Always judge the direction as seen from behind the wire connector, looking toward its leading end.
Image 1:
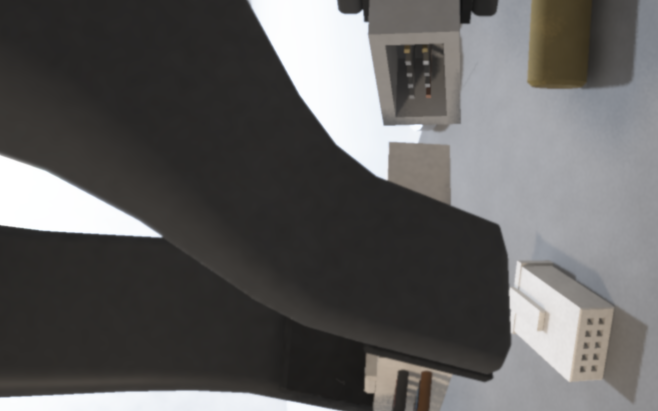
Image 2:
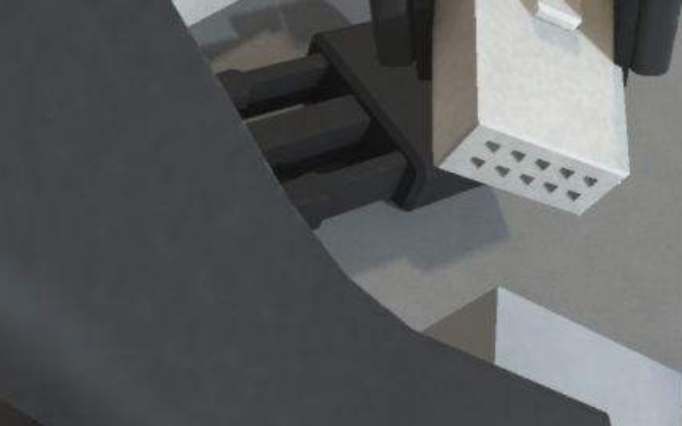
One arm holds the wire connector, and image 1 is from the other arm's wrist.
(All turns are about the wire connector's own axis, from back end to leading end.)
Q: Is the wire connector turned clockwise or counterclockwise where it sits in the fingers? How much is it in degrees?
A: 32° counterclockwise
